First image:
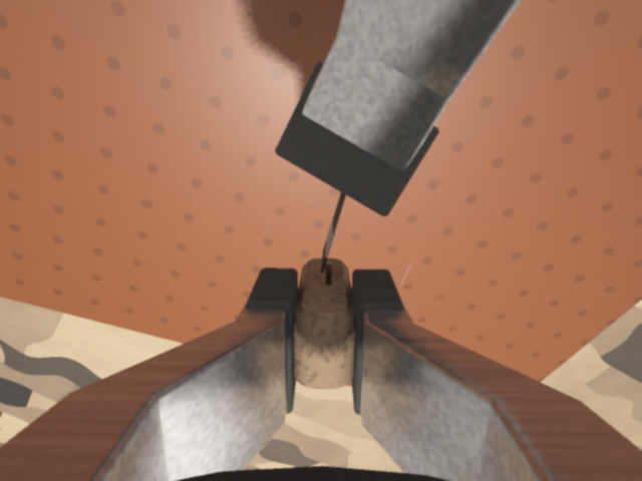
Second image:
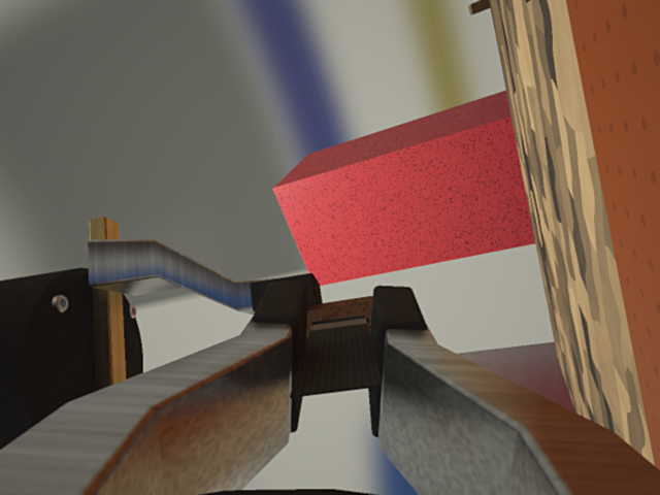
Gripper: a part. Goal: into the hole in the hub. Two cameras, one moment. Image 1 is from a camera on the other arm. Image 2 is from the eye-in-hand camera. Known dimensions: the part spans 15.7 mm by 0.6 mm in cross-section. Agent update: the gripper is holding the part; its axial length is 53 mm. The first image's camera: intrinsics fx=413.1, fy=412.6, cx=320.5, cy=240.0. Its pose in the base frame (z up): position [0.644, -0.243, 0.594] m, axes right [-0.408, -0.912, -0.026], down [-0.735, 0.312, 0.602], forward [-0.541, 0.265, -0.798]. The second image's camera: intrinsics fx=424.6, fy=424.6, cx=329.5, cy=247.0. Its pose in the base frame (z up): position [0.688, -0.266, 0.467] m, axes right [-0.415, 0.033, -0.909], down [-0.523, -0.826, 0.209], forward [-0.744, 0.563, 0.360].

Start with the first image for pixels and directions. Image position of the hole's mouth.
(328, 273)
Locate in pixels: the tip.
(322, 261)
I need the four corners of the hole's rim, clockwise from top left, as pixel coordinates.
(326, 263), (331, 263), (331, 284), (326, 284)
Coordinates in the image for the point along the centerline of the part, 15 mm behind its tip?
(339, 205)
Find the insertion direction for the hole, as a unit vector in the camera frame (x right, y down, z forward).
[-0.01, 0.97, 0.26]
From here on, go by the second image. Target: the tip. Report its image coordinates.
(338, 319)
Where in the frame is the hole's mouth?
(342, 324)
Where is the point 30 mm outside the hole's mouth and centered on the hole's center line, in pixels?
(343, 320)
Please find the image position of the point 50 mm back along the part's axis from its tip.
(336, 384)
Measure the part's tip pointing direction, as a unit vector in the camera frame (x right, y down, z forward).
[0.03, -0.06, 1.00]
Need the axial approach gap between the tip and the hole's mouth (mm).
3.4 mm
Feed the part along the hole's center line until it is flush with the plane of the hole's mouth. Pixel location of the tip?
(338, 320)
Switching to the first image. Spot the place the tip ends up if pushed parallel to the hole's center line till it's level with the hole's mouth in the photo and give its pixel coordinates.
(322, 274)
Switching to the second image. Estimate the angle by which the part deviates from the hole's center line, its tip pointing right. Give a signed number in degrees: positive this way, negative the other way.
1
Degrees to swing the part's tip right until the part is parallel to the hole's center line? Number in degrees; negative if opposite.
-1
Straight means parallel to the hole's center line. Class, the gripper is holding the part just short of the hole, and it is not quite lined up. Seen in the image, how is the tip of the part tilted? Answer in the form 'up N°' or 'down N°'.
up 15°
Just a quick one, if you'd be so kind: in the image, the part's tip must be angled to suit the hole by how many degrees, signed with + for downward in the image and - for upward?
+15°
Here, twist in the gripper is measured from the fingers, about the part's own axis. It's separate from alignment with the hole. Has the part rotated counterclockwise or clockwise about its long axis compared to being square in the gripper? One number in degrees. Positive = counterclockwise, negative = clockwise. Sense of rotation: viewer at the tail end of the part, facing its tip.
10
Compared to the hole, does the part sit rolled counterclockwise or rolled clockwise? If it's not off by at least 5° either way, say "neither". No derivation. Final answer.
neither
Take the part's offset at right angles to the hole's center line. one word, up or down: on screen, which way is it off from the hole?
up
